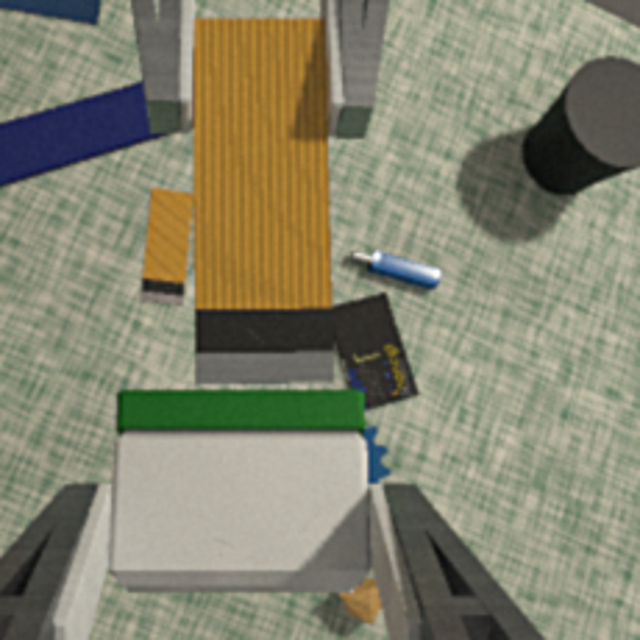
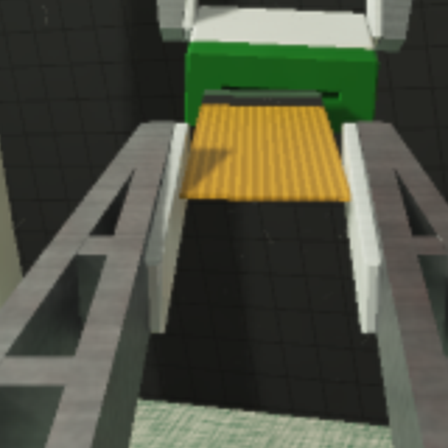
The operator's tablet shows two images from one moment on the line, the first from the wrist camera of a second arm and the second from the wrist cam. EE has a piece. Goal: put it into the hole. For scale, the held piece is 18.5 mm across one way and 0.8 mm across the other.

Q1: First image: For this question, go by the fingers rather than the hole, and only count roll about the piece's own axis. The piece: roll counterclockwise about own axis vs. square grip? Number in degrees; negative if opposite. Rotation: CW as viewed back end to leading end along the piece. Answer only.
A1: -1
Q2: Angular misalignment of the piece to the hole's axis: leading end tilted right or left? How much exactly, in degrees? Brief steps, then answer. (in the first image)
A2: Leading end at (264, 383)
50 mm back along its center line: (259, 27)
If it were straight, that would be at (262, 65)
The difference has a component of 4.2 px left
At about 6.88 px/mm, that's 4.2 / 6.88 = 0.6 mm
Its back end leans asin(0.6 / 50) = 1° that way, so its leading end points right
=> Right, 1°
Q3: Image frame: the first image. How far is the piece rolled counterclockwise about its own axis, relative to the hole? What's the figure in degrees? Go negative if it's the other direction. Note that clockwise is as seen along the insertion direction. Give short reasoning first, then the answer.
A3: Across its leading end, its midline runs from (194, 383) to (333, 382)
Matched to the hole, that would run from (194, 384) to (334, 382)
So it's rolled about 2° counterclockwise
=> 2
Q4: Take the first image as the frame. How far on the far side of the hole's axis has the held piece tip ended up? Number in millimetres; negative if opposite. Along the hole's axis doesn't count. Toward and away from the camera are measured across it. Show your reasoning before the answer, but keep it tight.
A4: The first image: leading end at (264, 383), hole at (241, 403)
The second image: leading end at (262, 93), hole at (281, 94)
Let g be the gap along the axis, d the offset away from the first image's camera, and s the offset to the right in the first image
s ≈ 3.1 mm
In the first image it looks 2.7 mm out along the axis: 0.96 g - 0.27 d = 2.7
In the second image it looks -0.2 mm out along the axis: 0.41 g + 0.91 d - 0.06 s = -0.2
Solving: g = 2.5 mm, d = -1.1 mm
=> -1.1
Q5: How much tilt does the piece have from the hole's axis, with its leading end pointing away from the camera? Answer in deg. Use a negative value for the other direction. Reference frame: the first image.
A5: 12
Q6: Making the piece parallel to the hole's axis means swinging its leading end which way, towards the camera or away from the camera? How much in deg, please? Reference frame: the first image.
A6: Towards, 12°
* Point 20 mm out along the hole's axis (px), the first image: (241, 265)
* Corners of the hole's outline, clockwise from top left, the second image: (222, 87), (339, 93), (339, 100), (222, 95)
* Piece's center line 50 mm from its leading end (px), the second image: (266, 194)
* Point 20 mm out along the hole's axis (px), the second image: (281, 152)
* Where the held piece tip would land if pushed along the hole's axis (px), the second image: (262, 86)
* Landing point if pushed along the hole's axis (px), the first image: (264, 401)
